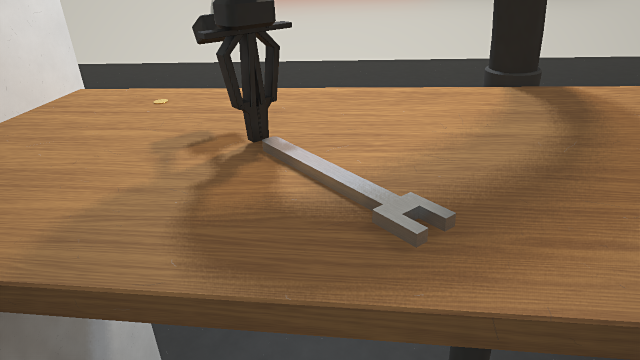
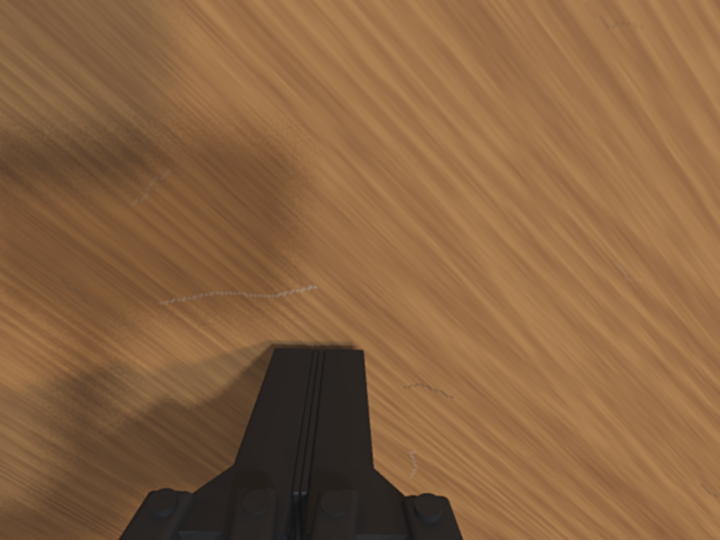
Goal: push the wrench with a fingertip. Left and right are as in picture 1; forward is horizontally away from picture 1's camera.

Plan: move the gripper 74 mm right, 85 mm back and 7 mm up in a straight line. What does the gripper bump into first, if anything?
The wrench
